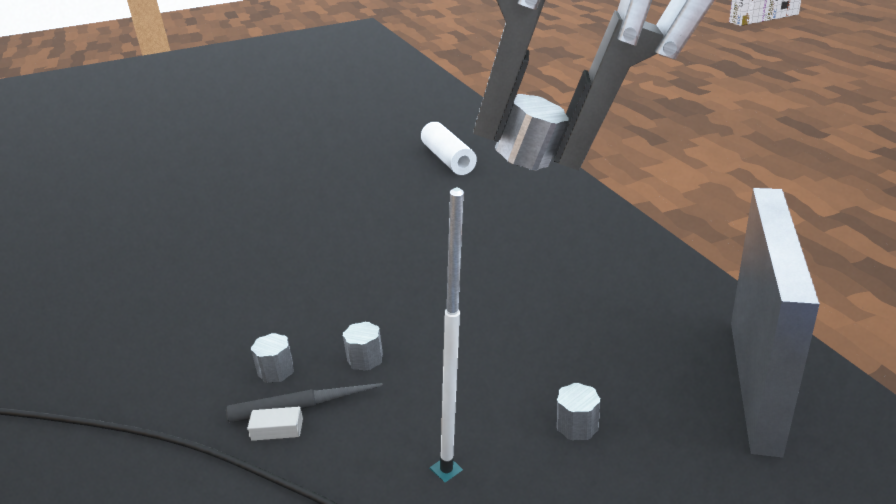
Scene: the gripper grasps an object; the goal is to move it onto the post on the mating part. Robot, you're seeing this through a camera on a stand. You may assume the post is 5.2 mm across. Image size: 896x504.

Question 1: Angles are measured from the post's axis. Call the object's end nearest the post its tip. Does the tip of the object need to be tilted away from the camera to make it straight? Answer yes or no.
yes
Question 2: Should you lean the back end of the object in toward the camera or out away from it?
toward
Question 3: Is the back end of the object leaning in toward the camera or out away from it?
away
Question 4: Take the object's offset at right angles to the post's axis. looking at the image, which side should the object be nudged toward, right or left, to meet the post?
left
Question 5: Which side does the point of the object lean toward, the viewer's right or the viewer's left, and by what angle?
The viewer's left, 15°
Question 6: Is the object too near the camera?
No
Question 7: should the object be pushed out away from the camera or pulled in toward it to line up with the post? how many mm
pulled in toward the camera, 21.6 mm
